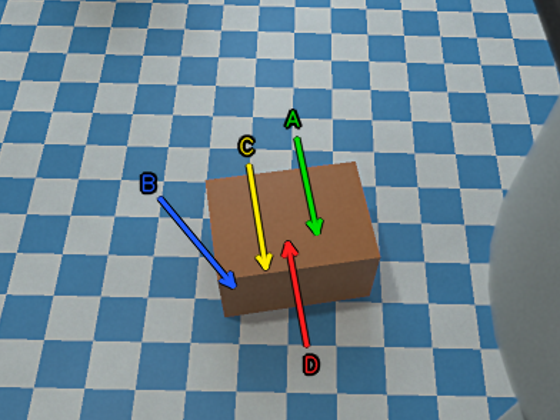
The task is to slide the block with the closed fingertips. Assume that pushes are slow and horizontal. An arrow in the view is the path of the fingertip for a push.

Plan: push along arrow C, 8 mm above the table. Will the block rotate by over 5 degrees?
Yes

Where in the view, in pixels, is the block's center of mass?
(289, 239)

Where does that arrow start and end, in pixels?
From (249, 165) to (265, 267)
